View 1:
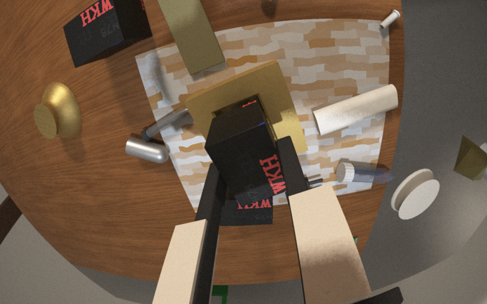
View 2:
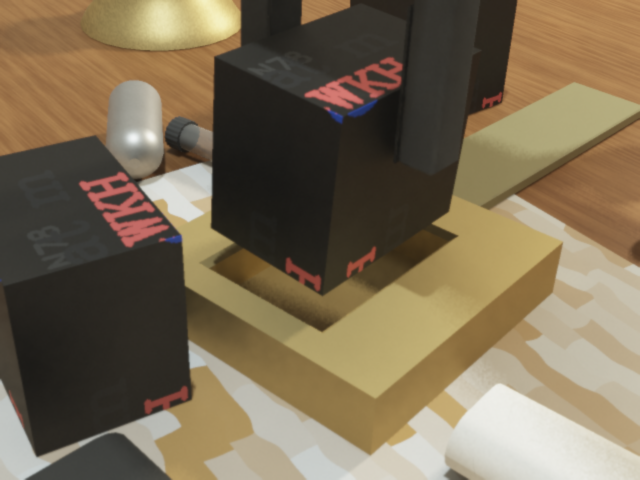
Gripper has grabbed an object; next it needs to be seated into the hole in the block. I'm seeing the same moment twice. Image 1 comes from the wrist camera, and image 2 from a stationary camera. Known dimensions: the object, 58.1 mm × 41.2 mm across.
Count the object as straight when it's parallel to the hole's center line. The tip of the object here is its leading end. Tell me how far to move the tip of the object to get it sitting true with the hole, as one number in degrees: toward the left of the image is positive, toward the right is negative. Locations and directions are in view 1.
-3°

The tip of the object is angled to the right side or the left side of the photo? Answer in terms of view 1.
It is angled to the left side.

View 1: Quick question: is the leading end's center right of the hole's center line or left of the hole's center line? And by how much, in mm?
left, 0.5 mm

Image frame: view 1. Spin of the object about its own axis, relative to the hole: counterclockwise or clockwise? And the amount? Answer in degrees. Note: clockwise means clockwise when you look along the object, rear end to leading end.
0°

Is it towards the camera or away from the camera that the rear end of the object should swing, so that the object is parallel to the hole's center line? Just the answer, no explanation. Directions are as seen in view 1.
away

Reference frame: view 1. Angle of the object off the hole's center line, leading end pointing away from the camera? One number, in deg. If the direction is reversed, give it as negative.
2

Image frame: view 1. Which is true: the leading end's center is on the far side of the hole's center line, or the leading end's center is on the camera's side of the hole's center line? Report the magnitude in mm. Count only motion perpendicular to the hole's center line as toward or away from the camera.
camera's side, 0.2 mm

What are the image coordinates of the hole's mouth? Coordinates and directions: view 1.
x=248, y=132

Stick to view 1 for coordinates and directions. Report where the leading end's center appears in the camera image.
x=247, y=136

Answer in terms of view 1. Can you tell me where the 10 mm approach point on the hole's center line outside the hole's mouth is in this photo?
x=248, y=137

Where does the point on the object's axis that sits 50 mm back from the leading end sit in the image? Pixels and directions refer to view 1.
x=251, y=169

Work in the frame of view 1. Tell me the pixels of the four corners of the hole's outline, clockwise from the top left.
x=213, y=113, x=257, y=95, x=279, y=149, x=240, y=163

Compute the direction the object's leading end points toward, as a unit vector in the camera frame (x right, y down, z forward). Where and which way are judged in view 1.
[-0.03, -0.51, 0.86]

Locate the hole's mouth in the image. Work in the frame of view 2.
x=332, y=248

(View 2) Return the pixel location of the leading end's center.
x=333, y=220

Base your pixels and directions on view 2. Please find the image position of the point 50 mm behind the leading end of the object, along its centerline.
x=352, y=59

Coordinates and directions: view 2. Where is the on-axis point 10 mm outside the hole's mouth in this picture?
x=334, y=220

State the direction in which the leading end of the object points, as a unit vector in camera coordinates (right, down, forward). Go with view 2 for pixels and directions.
[-0.09, 0.81, 0.57]

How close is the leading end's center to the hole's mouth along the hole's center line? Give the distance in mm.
9.6 mm

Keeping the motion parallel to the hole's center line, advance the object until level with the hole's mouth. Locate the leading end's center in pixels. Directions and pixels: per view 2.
x=332, y=247

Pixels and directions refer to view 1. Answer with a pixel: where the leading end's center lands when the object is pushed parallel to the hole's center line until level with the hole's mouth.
x=247, y=132

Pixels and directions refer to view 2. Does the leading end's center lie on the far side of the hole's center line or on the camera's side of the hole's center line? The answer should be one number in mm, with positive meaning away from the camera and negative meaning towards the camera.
0.5

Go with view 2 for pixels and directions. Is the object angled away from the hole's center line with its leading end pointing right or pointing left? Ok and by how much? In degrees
left, 3°
